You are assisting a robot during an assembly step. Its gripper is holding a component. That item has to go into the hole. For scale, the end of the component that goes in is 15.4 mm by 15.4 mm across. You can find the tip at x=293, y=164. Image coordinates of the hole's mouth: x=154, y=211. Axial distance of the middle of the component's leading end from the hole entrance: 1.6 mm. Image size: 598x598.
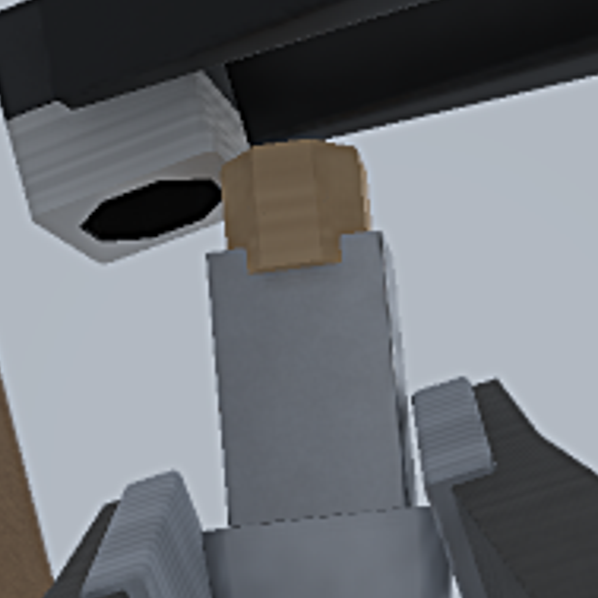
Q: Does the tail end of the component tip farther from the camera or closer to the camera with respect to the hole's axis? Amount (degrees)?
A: 2 degrees farther
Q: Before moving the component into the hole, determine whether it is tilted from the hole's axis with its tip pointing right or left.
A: Right
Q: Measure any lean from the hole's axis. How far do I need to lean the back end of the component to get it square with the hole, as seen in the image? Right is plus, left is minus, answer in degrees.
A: 11°
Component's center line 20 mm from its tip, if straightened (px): x=344, y=332
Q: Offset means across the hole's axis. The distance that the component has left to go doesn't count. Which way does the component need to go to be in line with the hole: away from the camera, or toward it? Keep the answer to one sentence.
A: It needs to go away from the camera.
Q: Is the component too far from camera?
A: No
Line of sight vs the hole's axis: 69 degrees
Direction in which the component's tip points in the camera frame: [-0.09, -0.99, 0.13]
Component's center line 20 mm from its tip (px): x=309, y=340
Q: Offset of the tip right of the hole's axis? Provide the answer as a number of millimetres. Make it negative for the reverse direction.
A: 16.6
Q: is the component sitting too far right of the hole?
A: yes
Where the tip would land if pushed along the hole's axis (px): x=289, y=151
